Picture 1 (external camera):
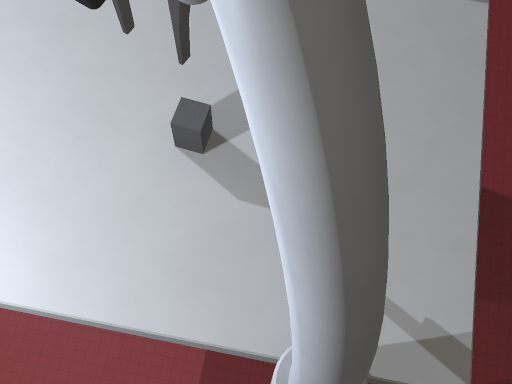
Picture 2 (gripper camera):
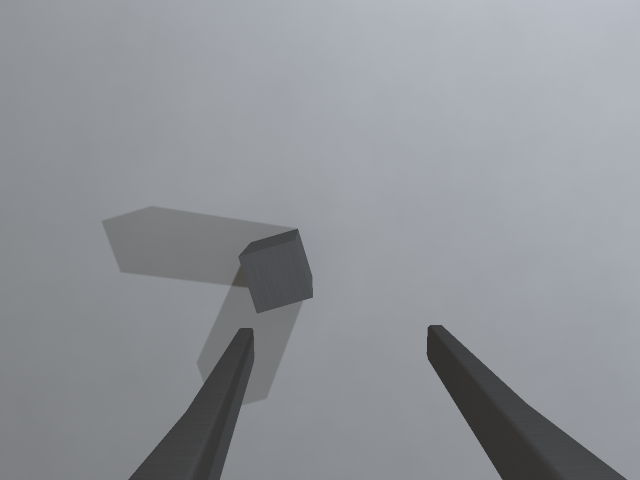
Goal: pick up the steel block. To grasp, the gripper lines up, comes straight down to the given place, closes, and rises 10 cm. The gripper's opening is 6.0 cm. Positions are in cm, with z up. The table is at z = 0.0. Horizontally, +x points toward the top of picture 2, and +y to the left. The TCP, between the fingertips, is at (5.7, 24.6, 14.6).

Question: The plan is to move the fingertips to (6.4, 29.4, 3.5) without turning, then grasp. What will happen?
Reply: A finger hits the steel block on the way in.
